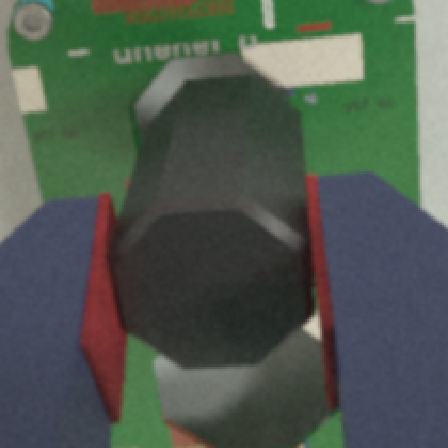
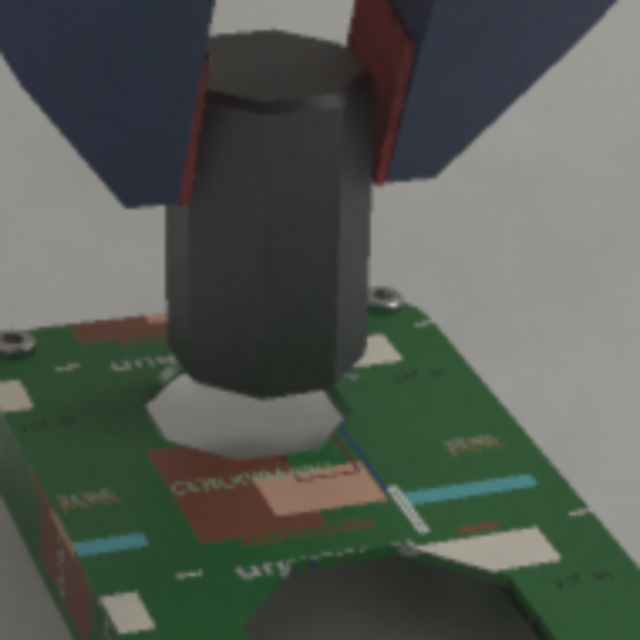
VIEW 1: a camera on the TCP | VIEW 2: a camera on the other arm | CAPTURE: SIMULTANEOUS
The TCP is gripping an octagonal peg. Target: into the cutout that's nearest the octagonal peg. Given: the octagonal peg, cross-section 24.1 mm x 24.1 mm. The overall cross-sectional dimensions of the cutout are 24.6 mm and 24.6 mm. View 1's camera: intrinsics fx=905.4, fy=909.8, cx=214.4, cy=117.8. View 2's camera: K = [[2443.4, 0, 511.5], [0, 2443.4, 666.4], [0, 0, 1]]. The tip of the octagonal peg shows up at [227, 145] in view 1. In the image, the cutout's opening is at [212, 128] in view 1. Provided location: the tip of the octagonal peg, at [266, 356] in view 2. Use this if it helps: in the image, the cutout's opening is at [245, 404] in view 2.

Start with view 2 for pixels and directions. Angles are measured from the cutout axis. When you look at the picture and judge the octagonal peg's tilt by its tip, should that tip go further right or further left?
The tip should go further left.
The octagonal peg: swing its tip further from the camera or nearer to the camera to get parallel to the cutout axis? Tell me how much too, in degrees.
Further, 1 degree
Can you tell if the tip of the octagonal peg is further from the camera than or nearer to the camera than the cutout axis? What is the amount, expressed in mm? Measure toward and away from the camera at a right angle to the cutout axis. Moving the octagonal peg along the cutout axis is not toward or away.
Further, 0.9 mm
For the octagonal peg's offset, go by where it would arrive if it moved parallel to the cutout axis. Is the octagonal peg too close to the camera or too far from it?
Too far
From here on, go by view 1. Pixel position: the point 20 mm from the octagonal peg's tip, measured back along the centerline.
[220, 207]
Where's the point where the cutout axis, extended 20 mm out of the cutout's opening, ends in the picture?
[206, 187]
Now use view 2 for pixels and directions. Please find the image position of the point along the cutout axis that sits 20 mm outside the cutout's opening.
[250, 268]
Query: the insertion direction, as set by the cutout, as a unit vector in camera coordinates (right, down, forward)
[-0.10, 0.81, 0.58]
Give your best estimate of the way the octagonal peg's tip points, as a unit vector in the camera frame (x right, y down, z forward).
[-0.07, 0.82, 0.57]
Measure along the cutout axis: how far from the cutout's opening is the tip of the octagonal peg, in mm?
6.8 mm
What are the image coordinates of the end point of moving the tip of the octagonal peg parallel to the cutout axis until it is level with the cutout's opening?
[264, 402]
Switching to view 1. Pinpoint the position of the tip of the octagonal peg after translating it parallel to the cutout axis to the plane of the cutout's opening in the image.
[228, 126]
